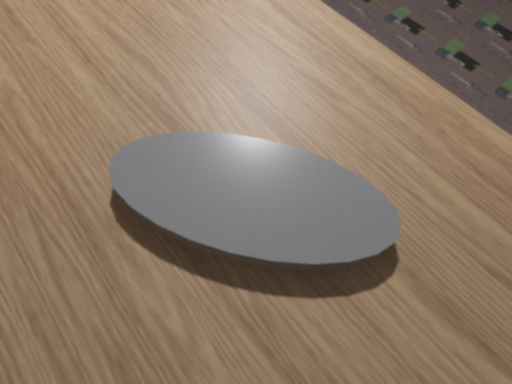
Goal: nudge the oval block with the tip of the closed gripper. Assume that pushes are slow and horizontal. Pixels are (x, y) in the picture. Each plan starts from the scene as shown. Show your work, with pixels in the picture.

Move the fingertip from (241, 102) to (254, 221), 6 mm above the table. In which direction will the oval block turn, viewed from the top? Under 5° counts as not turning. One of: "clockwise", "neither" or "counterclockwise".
Center of mass: (249, 196)
Looking along the push, its line passes 1 mm left of the center of mass.
That leaves almost no lever to turn it.
Answer: neither

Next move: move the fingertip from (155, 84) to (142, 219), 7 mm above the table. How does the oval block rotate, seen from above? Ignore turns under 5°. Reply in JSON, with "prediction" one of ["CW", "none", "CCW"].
Center of mass: (249, 196)
Looking along the push, its line passes 56 mm right of the center of mass.
Pushing on the right turns it counterclockwise.
Answer: {"prediction": "CCW"}
